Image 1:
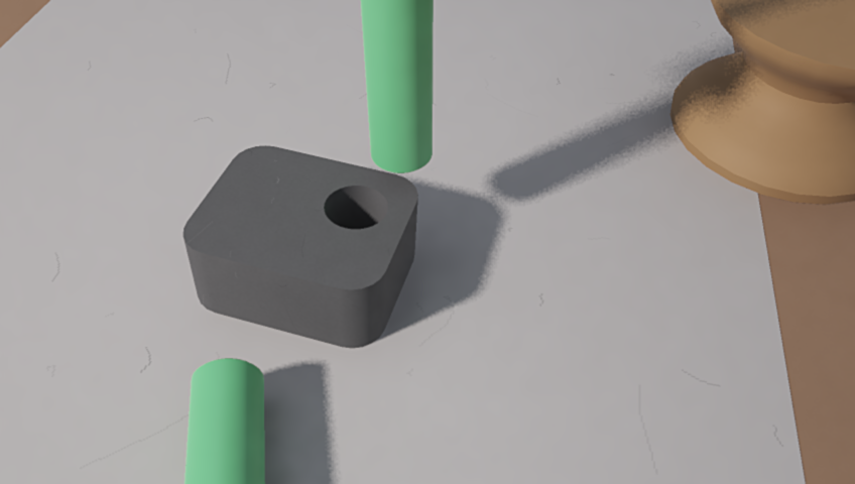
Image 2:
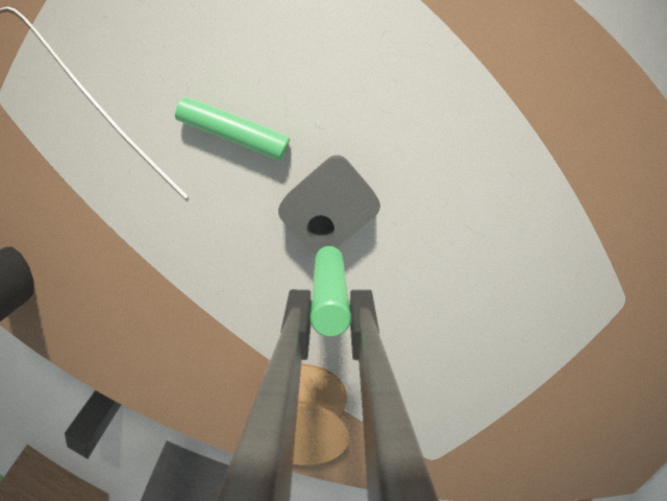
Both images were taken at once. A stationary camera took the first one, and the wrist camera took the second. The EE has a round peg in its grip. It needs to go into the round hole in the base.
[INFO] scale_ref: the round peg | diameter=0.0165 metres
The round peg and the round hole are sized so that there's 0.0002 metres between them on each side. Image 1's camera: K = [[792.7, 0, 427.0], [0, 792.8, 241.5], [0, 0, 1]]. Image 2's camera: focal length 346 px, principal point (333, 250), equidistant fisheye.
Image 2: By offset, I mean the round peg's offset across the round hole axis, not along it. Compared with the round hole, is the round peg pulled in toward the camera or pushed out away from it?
Pushed out
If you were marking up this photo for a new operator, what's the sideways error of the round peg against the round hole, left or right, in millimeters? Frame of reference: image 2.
Right, 6.4 mm
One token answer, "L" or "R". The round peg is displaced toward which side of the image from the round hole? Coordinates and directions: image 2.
R
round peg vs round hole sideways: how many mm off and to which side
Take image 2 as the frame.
6.4 mm, right
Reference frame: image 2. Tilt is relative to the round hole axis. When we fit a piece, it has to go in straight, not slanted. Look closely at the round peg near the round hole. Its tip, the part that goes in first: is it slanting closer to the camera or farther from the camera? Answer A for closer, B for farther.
B
